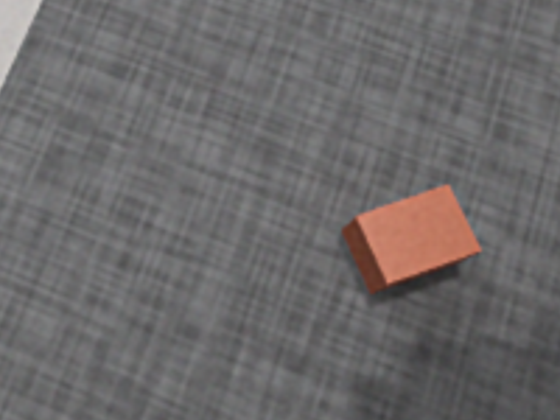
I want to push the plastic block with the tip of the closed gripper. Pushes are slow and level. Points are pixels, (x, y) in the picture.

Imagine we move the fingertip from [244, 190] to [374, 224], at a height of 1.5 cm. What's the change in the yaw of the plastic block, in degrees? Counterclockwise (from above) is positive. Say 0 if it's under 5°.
0
